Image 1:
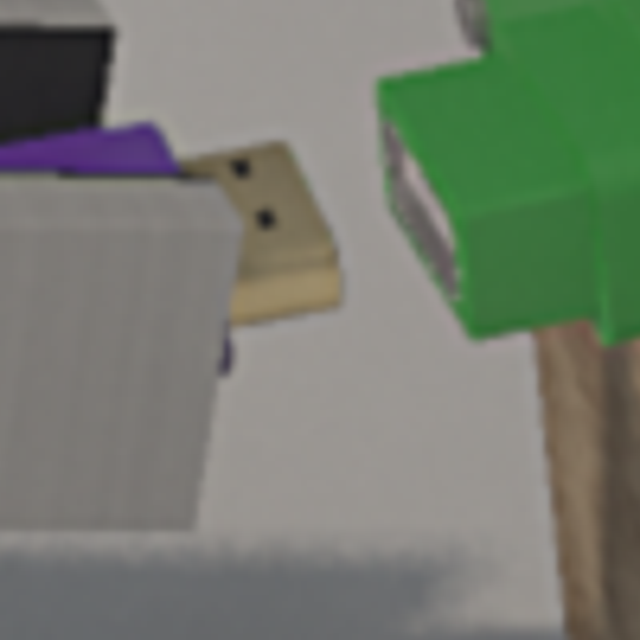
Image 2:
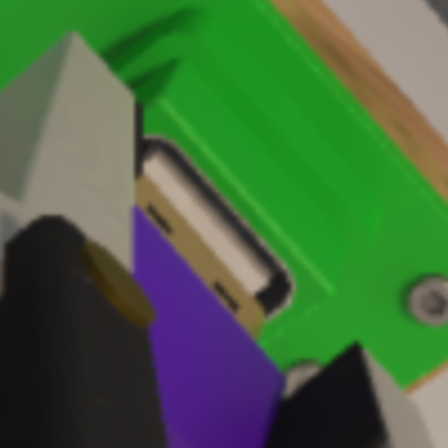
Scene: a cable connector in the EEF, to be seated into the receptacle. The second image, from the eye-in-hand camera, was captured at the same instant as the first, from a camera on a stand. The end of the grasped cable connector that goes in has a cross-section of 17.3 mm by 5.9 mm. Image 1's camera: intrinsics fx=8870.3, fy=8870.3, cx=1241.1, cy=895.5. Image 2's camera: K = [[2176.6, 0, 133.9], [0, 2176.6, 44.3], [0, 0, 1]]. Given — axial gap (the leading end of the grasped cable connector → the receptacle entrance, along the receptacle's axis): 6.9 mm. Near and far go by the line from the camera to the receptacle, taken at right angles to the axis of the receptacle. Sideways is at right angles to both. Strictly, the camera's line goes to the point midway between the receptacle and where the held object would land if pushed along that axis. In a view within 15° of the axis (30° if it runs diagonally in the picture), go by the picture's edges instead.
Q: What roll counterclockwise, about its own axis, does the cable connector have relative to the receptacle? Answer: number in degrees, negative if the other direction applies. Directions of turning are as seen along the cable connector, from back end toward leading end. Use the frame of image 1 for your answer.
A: 0
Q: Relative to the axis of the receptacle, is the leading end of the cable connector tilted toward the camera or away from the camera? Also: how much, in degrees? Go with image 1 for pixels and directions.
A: toward, 2°
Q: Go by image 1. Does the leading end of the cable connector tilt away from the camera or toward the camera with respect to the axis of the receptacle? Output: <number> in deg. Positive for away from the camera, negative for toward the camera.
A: -2
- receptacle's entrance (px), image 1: (420, 210)
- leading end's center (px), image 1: (314, 222)
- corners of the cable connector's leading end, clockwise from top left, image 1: (282, 127), (337, 240), (347, 320), (291, 205)
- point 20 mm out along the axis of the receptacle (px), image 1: (126, 271)
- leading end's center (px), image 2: (175, 258)
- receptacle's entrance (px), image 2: (201, 230)
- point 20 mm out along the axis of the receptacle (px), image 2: (148, 352)
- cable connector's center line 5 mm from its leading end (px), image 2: (160, 286)
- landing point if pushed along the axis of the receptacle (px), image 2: (192, 219)
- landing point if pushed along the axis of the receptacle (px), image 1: (415, 201)
